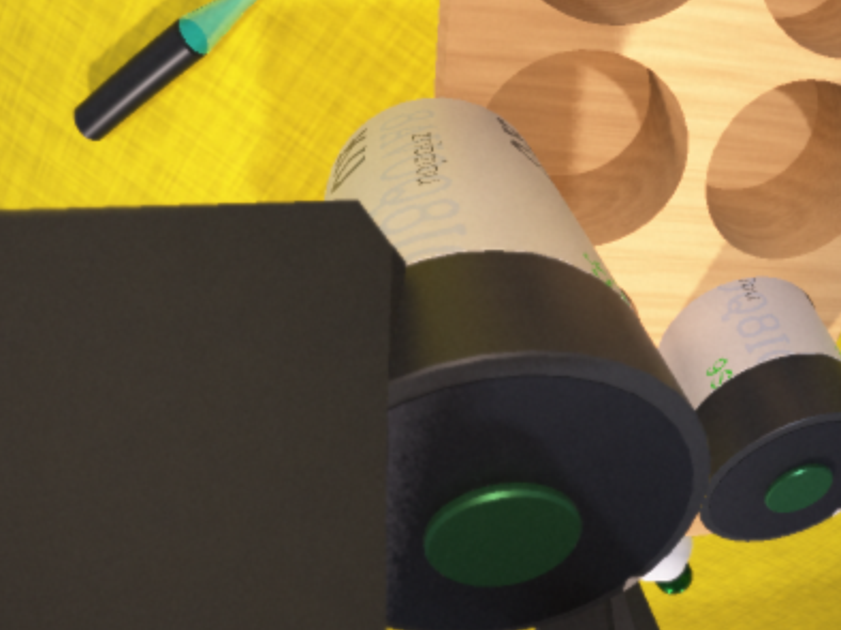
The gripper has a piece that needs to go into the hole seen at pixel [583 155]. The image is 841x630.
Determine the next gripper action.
Swing the piece's back end 8 degrees left and 5 degrees farther from the camera, pivoting on its tip. Shift the piece 22.9 mm right and 4.0 mm closer to the camera. Then guide it straight in.
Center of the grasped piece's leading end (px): (435,203)
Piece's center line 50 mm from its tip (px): (481,433)
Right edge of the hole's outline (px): (688,147)
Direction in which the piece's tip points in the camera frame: [-0.14, -0.39, 0.91]
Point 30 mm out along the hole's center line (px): (617,266)
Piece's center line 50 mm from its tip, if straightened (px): (403,471)
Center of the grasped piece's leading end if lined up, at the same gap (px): (586,167)
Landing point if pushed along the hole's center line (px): (437,190)
